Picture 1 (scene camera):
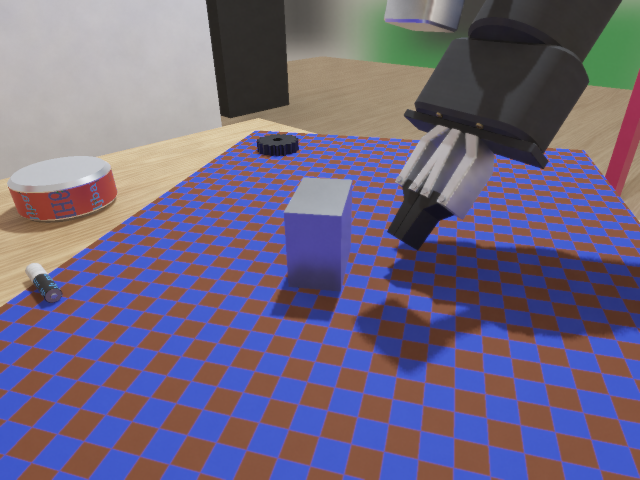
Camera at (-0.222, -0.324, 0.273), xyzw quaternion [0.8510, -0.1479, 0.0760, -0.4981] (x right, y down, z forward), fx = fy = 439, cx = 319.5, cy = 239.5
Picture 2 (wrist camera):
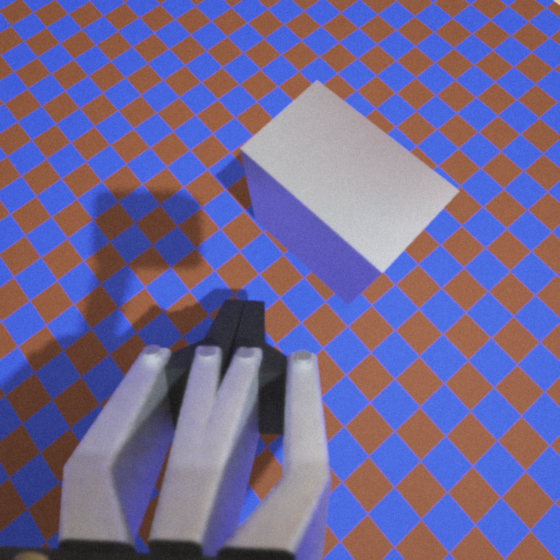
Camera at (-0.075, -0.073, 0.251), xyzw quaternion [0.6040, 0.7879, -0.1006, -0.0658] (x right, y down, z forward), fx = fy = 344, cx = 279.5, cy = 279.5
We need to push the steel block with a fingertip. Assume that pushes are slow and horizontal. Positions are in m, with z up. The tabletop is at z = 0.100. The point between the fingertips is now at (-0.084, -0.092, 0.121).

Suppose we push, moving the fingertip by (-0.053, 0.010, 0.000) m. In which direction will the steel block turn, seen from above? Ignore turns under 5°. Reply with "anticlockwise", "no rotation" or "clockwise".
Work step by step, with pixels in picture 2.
The push goes from (245, 326) to (305, 206).
In picture 2, it goes mostly up.
The center of mass is at (334, 208). Projected to the push's height, it's at (332, 216).
The push's line passes left of the center of mass.
Pushing up, left of the center of mass, turns it clockwise.
Answer: clockwise
